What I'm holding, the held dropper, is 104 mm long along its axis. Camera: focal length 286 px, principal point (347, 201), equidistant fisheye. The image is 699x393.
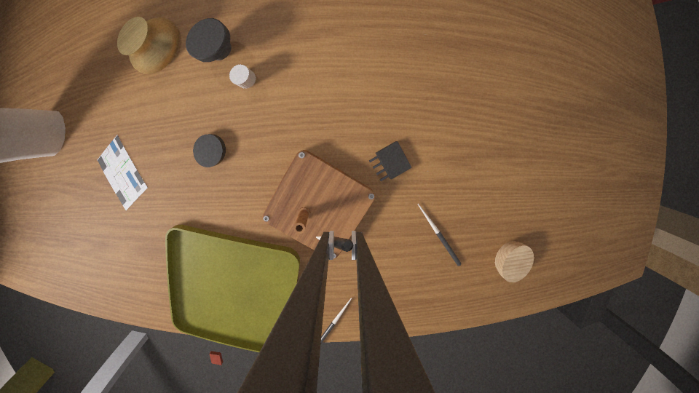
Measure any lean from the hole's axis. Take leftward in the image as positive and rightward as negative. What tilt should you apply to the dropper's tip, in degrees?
-6°

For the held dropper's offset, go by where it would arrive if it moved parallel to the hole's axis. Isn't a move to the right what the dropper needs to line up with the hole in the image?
No

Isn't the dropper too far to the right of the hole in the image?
Yes

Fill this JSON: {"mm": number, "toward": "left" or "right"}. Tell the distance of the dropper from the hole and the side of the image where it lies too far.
{"mm": 16.2, "toward": "right"}

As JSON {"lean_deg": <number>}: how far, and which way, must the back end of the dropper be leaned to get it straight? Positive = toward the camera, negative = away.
{"lean_deg": -20}

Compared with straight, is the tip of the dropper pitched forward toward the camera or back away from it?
The tip is pitched back away from the camera.

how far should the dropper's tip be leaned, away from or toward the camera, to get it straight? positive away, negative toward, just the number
-20°
